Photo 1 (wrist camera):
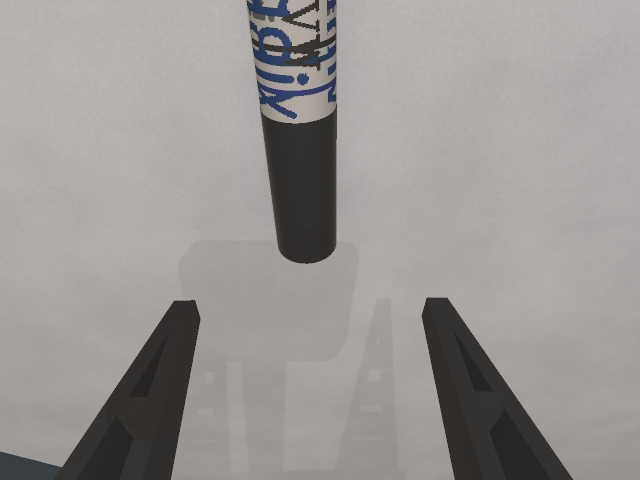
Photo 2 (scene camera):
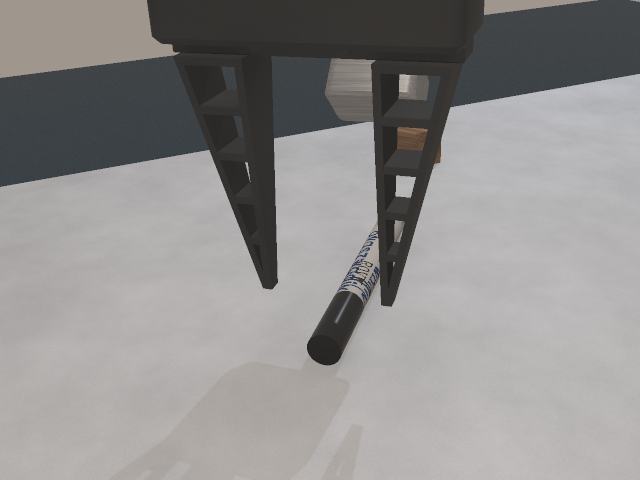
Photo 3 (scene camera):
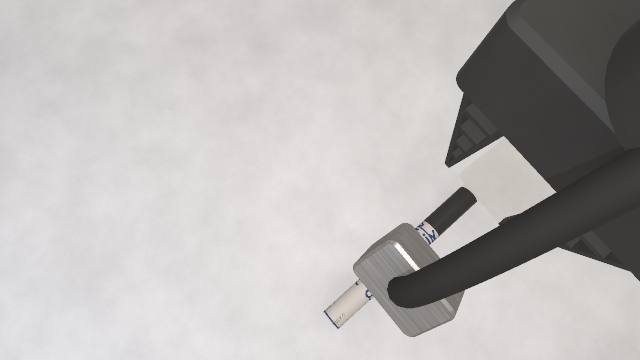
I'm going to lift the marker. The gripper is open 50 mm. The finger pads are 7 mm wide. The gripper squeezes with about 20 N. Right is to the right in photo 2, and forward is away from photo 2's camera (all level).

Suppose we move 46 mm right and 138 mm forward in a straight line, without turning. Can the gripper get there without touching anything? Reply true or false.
true
